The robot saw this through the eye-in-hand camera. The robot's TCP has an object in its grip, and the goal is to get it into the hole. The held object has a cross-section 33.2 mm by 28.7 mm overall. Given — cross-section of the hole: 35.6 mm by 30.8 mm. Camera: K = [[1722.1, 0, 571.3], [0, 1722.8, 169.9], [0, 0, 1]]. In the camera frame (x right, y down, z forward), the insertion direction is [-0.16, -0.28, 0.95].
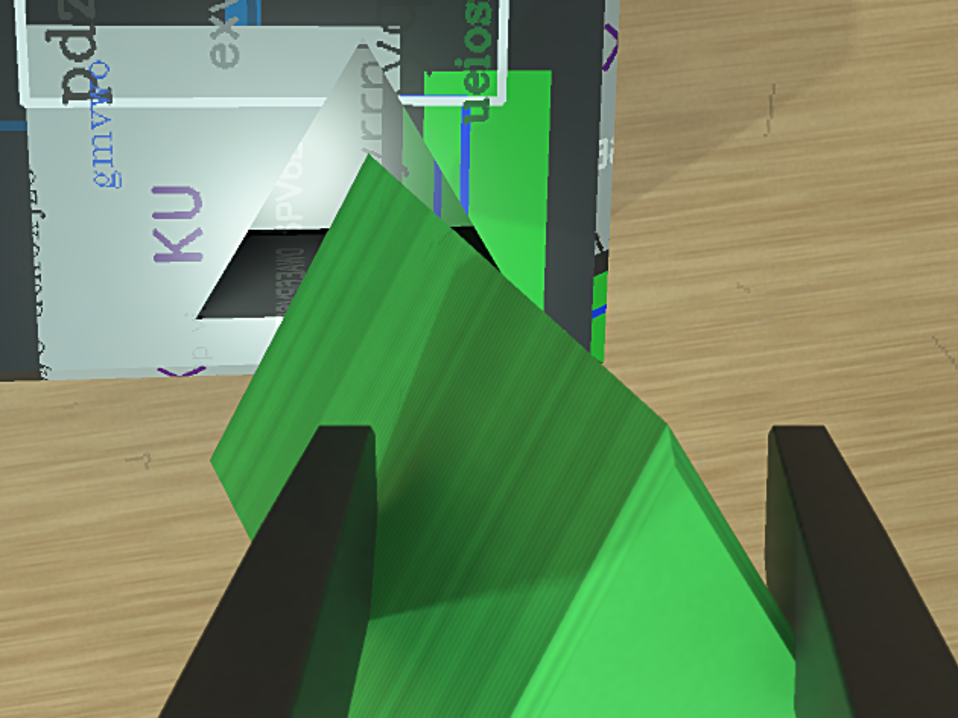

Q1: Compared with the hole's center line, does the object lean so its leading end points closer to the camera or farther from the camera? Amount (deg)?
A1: Closer, 3 degrees
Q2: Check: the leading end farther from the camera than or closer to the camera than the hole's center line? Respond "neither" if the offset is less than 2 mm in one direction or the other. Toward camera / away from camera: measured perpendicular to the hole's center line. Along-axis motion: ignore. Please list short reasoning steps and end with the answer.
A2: Leading end at [370, 336], hole at [362, 225]
Gap along the axis ≈ 18.4 mm
Pushed straight in, it lands at [361, 274]
Its miss has a component of 48.3 px farther from the camera
Scale that way ≈ 8.79 px/mm
Offset = 48.3 / 8.79 = 5.5 mm
=> Farther
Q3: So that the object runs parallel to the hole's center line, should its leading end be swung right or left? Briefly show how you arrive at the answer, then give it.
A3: Leading end at [370, 336]
50 mm back along its center line: [574, 585]
If it were straight, that would be at [407, 597]
The difference has a component of 169.0 px right
At about 13.99 px/mm, that's 169.0 / 13.99 = 12.1 mm
Its tail end leans asin(12.1 / 50) = 14° that way, so its leading end points left
=> Right
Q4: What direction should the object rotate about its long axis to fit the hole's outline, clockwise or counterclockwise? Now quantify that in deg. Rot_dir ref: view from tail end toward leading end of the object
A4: Clockwise, 2 degrees
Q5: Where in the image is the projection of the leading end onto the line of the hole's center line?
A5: [371, 283]
